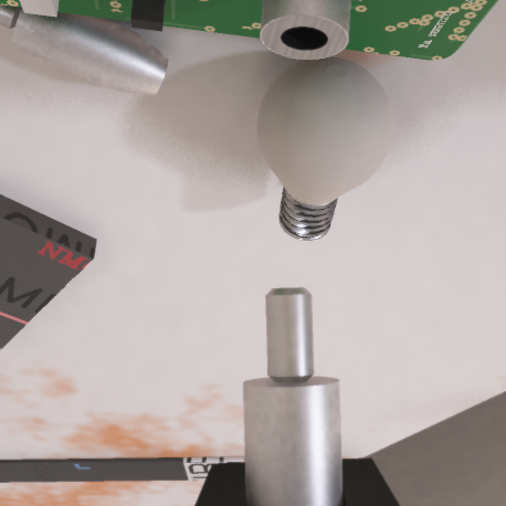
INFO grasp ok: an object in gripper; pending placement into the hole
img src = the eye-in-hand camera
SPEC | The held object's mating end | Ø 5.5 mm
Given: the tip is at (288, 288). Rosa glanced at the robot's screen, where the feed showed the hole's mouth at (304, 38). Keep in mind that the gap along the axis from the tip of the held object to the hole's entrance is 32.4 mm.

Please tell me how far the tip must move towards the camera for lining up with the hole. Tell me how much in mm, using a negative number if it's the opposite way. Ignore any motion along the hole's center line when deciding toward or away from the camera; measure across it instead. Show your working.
Tip at (288, 288), hole at (304, 38)
Gap along the axis ≈ 32.4 mm
Pushed straight in, it lands at (304, 34)
Its miss has a component of 4.1 px closer to the camera
Scale that way ≈ 3.99 px/mm
Offset = 4.1 / 3.99 = 1.0 mm
Final answer: -1.0

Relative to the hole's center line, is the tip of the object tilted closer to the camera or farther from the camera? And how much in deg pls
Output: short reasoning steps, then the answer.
If it were straight, the object would be seen about 81° from end-on
It's seen about 89° from end-on
Its tail end leans 89 - 81 = 8° farther from the camera, so its tip points closer to the camera
Final answer: 8° closer

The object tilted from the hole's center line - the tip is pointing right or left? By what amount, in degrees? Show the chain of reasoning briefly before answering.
Tip at (288, 288)
20 mm back along its center line: (293, 457)
If it were straight, that would be at (277, 461)
The difference has a component of 15.9 px right
At about 8.64 px/mm, that's 15.9 / 8.64 = 1.8 mm
Its tail end leans asin(1.8 / 20) = 5° that way, so its tip points left
Final answer: 5° left
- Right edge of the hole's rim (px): (328, 39)
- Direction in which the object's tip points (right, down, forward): [-0.03, -1.00, 0.02]
